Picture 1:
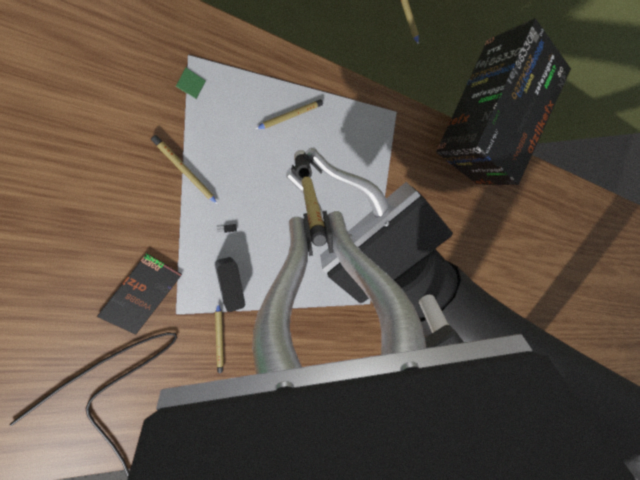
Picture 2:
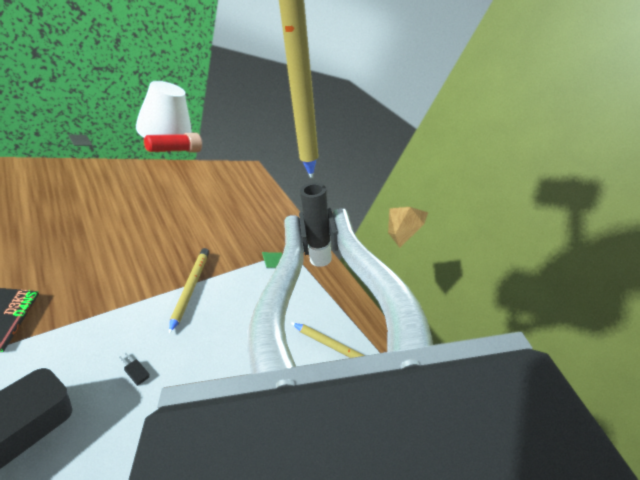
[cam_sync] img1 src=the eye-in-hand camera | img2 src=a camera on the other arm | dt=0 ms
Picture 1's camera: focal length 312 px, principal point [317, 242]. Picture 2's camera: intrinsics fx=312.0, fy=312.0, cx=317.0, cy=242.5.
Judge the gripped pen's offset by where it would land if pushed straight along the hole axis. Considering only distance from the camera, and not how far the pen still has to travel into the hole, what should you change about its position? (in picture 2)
Move it farther from the camera
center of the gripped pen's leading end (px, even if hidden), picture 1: [306, 177]
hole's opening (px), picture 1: [304, 173]
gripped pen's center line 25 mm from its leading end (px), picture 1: [308, 190]
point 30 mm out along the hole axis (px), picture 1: [307, 187]
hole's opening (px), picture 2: [312, 189]
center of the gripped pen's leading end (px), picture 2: [311, 177]
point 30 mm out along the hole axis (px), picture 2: [305, 122]
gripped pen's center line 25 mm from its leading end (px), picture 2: [304, 118]
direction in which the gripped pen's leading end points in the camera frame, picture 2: [0.08, 0.73, 0.68]
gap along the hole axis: 0.72 cm
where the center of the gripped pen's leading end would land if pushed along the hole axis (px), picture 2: [312, 191]
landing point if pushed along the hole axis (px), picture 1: [305, 174]

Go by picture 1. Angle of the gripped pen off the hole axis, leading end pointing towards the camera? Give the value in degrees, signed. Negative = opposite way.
0
